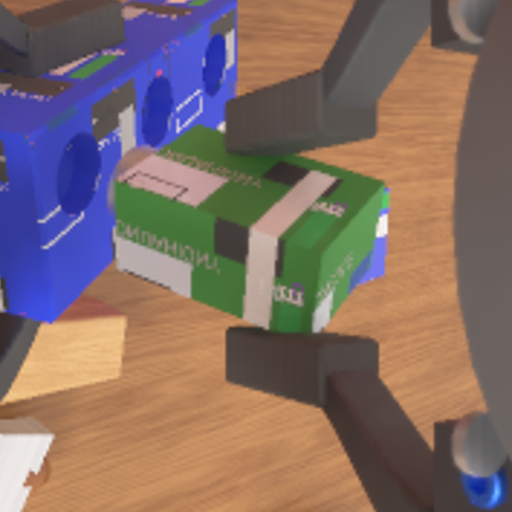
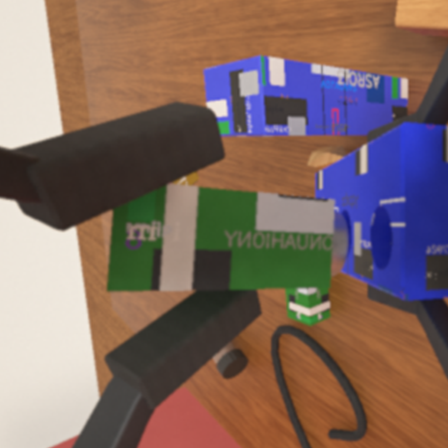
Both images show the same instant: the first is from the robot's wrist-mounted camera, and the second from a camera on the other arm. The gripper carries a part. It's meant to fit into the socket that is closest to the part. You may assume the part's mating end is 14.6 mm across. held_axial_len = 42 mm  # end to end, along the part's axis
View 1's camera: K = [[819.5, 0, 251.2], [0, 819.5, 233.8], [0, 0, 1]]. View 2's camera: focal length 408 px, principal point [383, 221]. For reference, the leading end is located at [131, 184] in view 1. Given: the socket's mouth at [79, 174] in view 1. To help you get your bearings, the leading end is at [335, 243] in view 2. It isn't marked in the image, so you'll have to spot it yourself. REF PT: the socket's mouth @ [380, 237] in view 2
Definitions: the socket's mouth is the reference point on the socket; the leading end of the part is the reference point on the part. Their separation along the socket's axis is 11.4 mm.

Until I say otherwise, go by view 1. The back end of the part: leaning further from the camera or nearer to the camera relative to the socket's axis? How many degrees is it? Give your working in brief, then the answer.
If it were straight, the part would be seen about 65° from end-on
It's seen about 59° from end-on
Its back end leans 65 - 59 = 6° nearer to the camera, so its leading end points further from the camera
=> nearer, 6 deg
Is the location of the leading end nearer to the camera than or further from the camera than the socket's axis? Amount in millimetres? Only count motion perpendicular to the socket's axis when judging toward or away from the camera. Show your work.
View 1: leading end at [131, 184], socket at [79, 174]
View 2: leading end at [335, 243], socket at [380, 237]
Let g be the gap along the axis, d the offset away from view 1's camera, and s the offset downward in view 1
s ≈ 0.1 mm
In view 1 it looks 9.0 mm out along the axis: 0.88 g + 0.48 d = 9.0
In view 2 it looks 1.1 mm across the axis (down is positive): -0.53 d - 0.85 s = 1.1
Solving: g = 11.4 mm, d = -2.2 mm
=> nearer, 2.2 mm
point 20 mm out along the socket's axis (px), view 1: [180, 193]
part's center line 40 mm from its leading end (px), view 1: [339, 257]
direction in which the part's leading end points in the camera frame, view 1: [-0.87, -0.31, 0.37]
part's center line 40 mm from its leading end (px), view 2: [127, 235]
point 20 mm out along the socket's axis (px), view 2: [296, 239]
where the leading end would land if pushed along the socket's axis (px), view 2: [383, 242]
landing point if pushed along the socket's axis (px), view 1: [73, 173]
